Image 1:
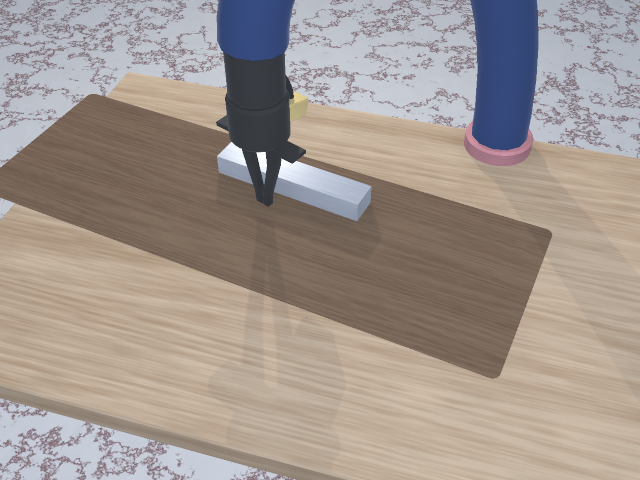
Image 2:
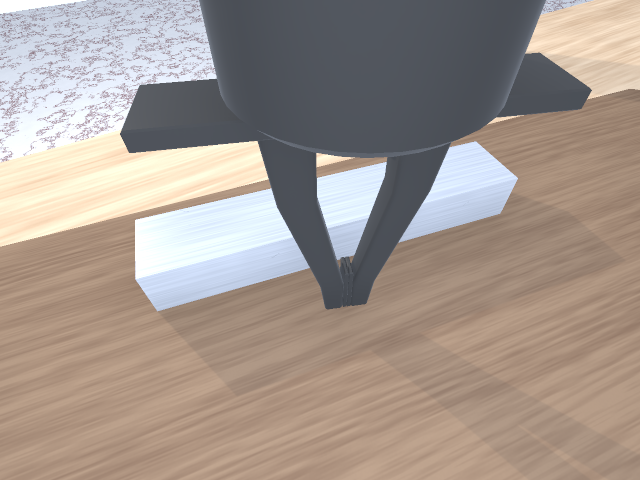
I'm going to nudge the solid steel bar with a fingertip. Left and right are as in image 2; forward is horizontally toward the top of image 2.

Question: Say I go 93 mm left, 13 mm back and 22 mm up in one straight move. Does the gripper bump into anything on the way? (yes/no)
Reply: no
